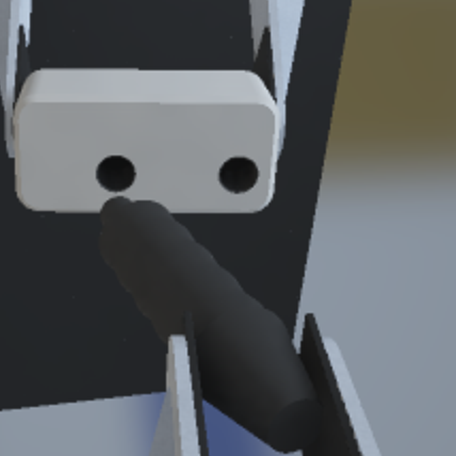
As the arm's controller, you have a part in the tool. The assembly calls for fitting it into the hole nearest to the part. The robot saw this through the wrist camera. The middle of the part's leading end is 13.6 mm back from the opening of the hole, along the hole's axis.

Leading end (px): (116, 212)
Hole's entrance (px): (115, 173)
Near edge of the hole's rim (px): (115, 156)
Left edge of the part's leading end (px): (100, 214)
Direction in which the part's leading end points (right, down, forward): [-0.32, -0.38, 0.87]
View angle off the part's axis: 31.4°
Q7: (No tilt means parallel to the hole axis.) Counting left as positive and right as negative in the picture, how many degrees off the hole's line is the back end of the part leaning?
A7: -19.5°
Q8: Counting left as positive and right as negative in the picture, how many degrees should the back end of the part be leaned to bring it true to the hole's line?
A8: 19.5°
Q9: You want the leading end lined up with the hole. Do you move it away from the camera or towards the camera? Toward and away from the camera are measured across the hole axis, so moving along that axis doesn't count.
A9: Towards
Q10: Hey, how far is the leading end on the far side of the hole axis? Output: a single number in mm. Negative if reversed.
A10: 4
